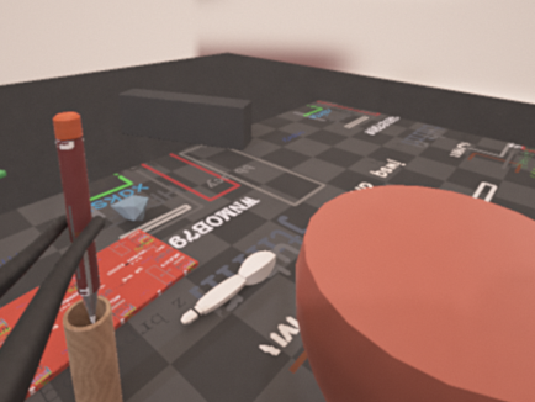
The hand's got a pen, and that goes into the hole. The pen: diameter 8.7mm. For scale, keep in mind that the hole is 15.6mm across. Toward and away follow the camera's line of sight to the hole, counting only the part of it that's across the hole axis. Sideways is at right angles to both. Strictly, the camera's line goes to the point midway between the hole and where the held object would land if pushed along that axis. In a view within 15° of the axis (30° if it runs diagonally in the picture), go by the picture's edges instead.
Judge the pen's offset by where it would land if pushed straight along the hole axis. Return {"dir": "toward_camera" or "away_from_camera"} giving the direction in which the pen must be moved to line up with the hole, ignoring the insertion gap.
{"dir": "away_from_camera"}

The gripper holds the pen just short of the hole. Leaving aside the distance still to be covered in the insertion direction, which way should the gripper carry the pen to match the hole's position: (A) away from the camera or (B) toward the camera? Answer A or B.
A

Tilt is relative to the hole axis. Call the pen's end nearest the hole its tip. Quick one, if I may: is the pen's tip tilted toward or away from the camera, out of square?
Toward

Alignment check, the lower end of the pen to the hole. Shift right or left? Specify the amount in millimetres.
left, 1.7 mm

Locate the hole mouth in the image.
[87, 312]

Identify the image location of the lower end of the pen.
[93, 322]

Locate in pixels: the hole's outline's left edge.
[67, 318]

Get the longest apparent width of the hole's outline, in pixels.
42 px

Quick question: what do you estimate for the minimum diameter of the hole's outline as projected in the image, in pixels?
25 px

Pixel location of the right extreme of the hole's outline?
[106, 305]

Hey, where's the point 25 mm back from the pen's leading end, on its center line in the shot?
[86, 270]

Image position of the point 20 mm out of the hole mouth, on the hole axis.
[81, 273]

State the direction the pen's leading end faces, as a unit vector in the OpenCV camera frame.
[0.00, 0.97, 0.25]

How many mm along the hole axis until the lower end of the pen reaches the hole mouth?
1.2 mm

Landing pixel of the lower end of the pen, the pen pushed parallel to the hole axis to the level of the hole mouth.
[93, 325]

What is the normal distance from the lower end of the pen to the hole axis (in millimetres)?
8.6 mm
